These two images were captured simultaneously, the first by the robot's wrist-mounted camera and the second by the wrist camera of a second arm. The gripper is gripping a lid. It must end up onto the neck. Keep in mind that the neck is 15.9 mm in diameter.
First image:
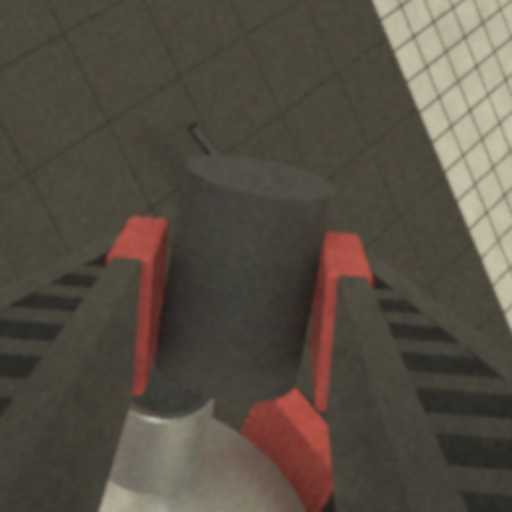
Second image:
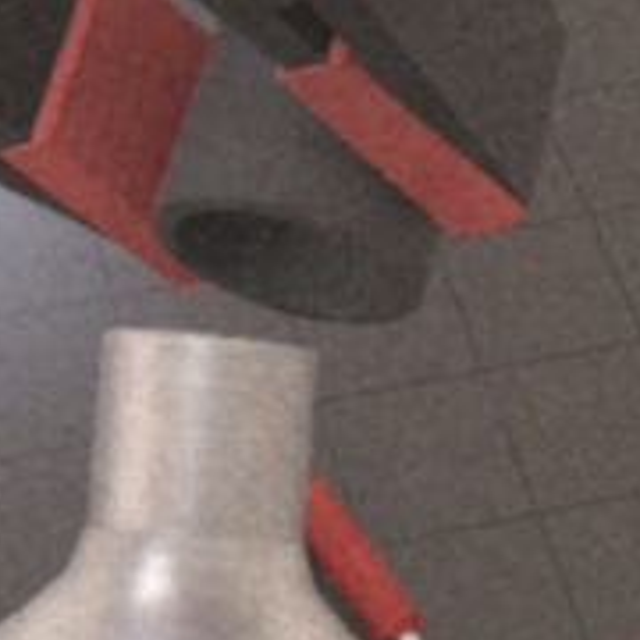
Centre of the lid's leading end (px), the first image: (224, 368)
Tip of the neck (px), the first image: (161, 377)
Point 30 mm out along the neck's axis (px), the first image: (193, 201)
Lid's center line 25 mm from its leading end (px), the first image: (257, 192)
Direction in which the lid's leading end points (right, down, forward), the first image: [-0.18, 0.97, 0.15]
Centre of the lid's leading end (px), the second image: (284, 265)
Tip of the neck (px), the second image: (210, 340)
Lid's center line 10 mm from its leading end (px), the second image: (324, 140)
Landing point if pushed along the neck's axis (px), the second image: (278, 338)
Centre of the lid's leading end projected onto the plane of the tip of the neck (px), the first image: (218, 396)
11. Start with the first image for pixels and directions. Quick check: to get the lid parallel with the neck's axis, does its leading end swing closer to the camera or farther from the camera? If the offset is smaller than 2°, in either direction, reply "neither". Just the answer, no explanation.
Farther
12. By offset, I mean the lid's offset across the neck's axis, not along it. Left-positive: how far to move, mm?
8.3 mm
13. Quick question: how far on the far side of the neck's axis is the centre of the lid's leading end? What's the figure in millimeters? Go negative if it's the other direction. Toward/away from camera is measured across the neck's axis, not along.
-1.3
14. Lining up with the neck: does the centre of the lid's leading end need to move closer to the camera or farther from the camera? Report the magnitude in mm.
Farther, 1.3 mm
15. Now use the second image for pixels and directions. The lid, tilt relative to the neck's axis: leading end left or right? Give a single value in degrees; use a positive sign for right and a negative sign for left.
-13
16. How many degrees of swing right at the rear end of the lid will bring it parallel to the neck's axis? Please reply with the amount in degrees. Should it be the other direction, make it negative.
-13
